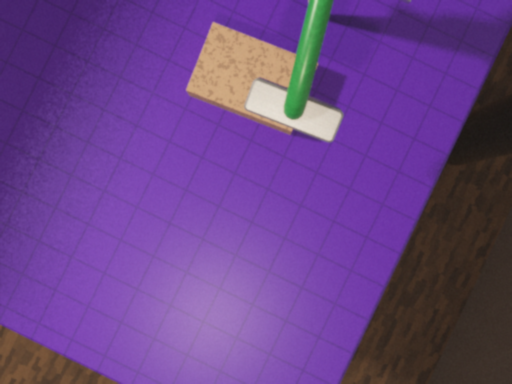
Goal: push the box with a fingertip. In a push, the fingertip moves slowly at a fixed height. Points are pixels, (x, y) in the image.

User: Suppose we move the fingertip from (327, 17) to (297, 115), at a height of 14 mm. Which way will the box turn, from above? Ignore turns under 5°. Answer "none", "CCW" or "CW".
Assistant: CW
